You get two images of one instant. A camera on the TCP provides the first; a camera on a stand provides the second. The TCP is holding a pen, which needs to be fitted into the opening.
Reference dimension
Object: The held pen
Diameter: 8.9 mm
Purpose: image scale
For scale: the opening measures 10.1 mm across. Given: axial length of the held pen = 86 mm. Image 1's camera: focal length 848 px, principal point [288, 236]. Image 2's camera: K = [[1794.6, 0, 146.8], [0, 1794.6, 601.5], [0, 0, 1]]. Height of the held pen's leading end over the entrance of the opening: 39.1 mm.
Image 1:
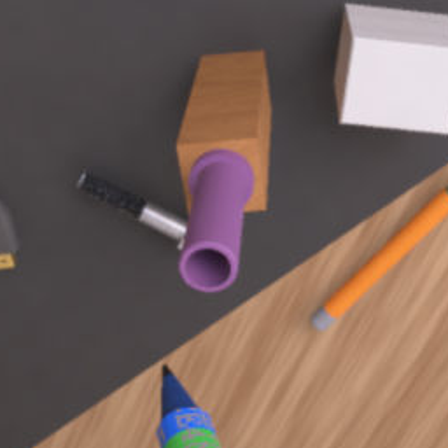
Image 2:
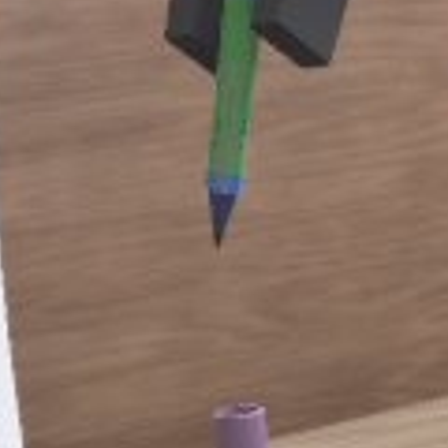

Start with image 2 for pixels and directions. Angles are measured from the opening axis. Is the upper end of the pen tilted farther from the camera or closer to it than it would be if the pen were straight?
closer
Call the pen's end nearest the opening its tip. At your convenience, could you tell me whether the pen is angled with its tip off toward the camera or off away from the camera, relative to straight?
Away
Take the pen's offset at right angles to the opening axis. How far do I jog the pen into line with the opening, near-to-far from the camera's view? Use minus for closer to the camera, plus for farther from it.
-5.9 mm
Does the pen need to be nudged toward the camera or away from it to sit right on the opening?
Toward it
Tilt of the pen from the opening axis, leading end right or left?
Left
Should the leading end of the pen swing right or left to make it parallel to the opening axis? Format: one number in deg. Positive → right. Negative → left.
12
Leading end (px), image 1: [164, 366]
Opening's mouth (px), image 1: [208, 268]
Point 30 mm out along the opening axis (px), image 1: [194, 353]
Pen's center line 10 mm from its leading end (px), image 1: [177, 405]
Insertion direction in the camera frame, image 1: [0.00, -0.50, 0.87]
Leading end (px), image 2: [217, 248]
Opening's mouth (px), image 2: [238, 411]
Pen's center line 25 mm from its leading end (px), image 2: [228, 147]
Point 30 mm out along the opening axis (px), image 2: [224, 288]
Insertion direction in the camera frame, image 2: [0.13, 0.95, 0.30]
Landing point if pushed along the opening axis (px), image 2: [235, 406]
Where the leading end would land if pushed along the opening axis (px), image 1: [187, 251]
